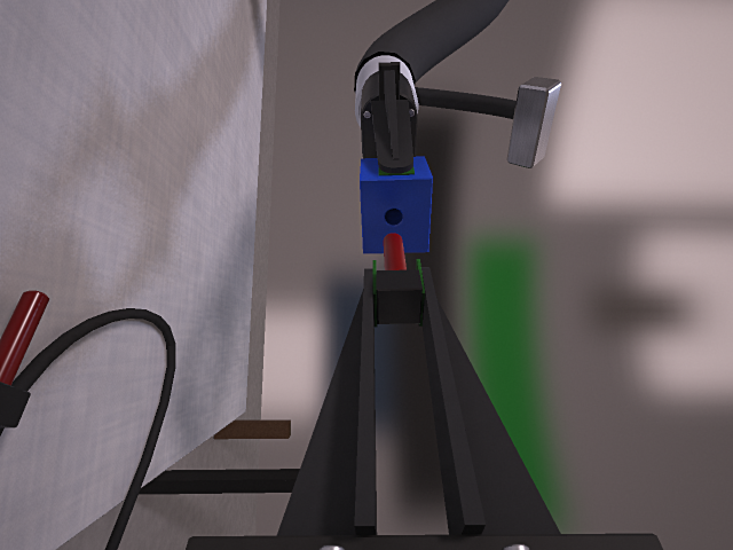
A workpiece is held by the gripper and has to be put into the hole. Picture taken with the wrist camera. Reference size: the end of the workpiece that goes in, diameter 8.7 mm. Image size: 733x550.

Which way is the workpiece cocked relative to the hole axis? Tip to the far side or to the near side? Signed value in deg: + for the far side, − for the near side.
0.0
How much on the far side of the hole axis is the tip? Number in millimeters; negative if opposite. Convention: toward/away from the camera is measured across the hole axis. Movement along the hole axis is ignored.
-0.8
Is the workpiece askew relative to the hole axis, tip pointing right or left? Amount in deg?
0.0 degrees
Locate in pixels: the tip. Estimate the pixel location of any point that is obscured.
[392, 240]
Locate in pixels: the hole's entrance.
[393, 217]
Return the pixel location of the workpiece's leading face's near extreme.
[392, 234]
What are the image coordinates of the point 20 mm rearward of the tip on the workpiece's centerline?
[395, 263]
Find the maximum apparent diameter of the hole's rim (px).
18
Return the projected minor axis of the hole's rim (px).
16
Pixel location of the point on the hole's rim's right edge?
[402, 216]
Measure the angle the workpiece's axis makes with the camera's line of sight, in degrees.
27.9
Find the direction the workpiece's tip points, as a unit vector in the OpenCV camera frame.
[0.01, -0.54, 0.84]
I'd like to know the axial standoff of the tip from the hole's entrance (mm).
25.9
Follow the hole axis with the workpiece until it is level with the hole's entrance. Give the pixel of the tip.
[390, 216]
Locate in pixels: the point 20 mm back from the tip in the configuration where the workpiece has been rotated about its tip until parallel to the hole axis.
[395, 263]
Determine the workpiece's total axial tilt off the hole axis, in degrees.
0.0
